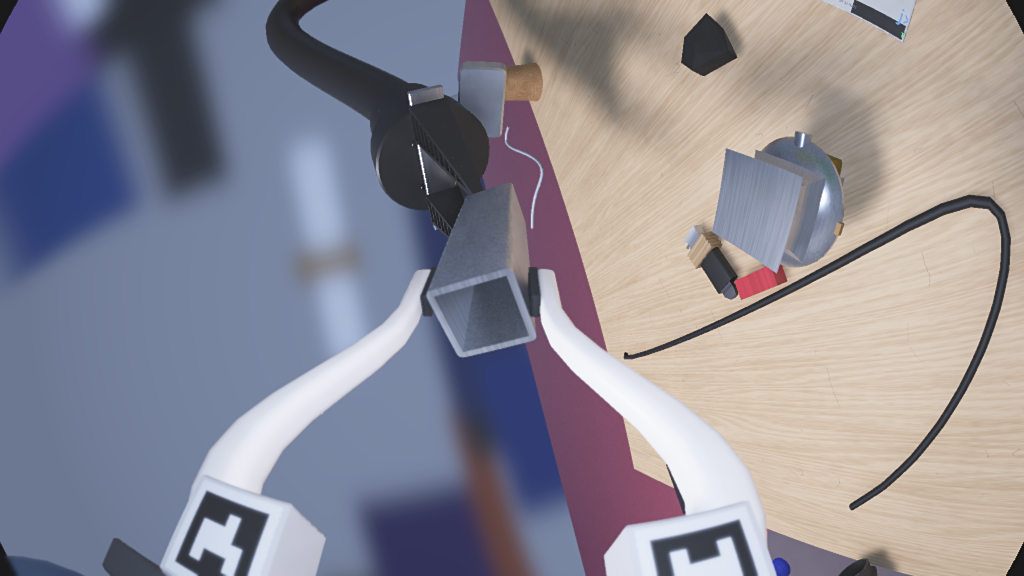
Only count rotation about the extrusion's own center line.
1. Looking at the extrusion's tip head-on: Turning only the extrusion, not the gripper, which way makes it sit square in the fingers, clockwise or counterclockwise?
Counterclockwise
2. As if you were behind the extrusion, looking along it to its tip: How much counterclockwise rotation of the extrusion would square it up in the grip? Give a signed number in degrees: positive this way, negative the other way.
-18
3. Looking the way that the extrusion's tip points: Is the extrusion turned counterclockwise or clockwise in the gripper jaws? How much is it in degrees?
Counterclockwise, 18°
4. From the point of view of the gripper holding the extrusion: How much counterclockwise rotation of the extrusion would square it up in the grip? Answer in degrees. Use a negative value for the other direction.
-18
